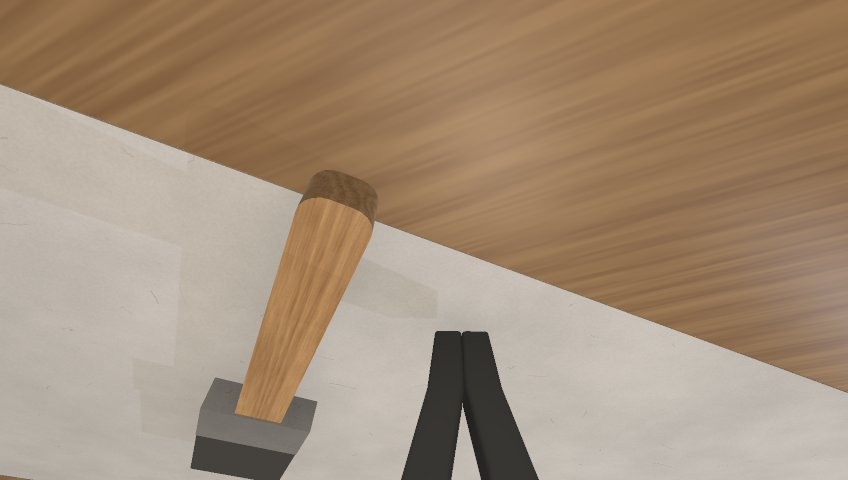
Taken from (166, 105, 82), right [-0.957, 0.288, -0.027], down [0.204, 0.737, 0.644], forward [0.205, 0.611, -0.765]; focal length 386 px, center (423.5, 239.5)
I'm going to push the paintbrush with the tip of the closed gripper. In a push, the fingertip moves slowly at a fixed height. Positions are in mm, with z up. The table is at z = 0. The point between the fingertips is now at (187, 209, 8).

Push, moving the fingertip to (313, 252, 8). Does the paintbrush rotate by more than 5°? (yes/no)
yes

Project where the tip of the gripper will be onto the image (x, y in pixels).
(211, 439)

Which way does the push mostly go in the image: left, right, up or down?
left

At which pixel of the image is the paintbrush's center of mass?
(264, 400)
